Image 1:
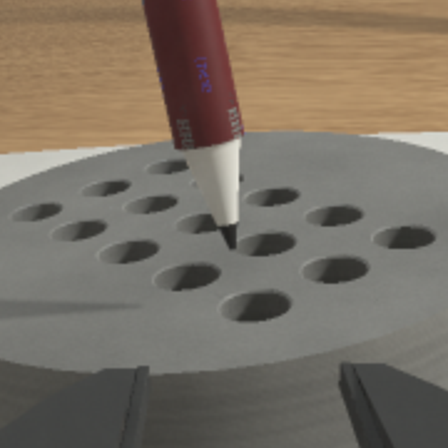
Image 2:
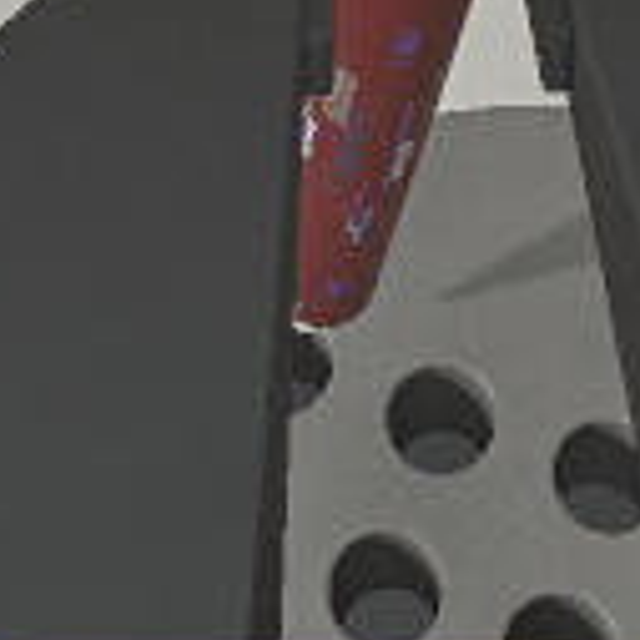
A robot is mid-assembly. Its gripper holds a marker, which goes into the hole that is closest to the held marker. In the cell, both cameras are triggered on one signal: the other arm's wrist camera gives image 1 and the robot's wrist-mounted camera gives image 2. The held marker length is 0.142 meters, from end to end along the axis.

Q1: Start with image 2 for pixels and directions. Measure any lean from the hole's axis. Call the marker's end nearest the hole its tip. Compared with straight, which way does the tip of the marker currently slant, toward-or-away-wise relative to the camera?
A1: Away from the camera
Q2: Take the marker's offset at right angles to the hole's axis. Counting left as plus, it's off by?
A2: -3.7 mm
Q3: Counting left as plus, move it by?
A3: 3.7 mm
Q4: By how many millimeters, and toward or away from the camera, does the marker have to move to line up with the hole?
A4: 1.0 mm away from the camera.
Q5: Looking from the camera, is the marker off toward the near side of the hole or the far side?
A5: Near side
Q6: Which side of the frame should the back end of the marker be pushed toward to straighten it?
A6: Left
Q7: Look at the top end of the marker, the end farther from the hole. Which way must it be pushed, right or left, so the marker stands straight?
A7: Left
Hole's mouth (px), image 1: (254, 304)
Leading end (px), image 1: (232, 249)
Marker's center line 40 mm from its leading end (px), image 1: (187, 37)
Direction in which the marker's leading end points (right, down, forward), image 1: [0.21, 0.92, 0.32]
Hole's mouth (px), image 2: (280, 361)
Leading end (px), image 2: (305, 332)
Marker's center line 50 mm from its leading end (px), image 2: (348, 169)
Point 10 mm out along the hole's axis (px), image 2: (274, 332)
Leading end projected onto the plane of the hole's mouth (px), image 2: (310, 363)
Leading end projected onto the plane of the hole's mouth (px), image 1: (237, 301)
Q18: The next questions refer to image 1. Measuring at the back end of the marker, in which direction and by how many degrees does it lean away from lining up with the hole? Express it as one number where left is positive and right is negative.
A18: +6°
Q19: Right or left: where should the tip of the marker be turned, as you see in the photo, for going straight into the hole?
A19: left
